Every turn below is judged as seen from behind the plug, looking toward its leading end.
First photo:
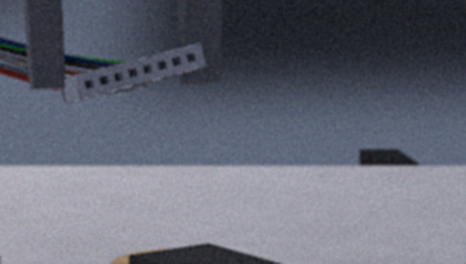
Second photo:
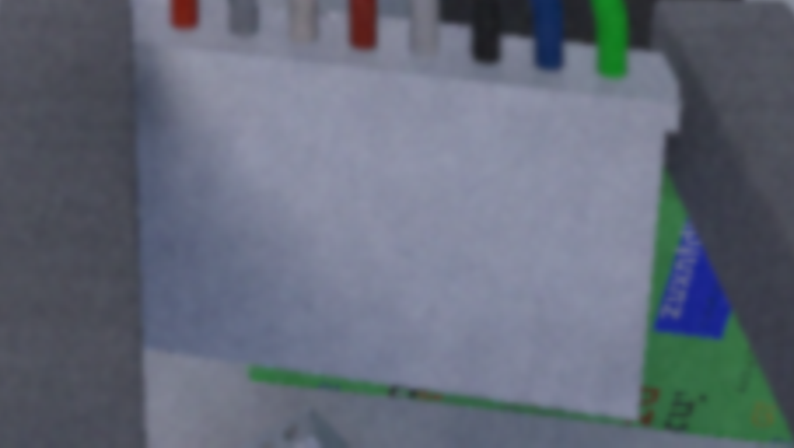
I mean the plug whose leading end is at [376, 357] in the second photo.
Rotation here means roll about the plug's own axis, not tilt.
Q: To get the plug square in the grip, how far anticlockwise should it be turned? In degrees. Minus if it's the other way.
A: 12
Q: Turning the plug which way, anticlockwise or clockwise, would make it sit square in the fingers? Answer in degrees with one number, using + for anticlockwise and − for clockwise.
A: 12
